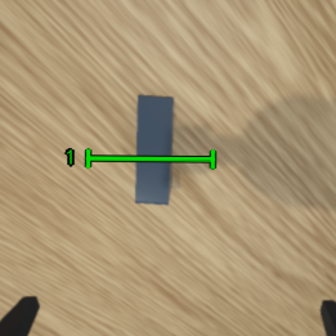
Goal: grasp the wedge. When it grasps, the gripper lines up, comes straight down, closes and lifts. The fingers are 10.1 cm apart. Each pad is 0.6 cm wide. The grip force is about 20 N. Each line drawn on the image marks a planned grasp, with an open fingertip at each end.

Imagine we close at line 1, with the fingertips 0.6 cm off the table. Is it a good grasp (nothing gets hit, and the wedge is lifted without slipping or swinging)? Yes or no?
Yes
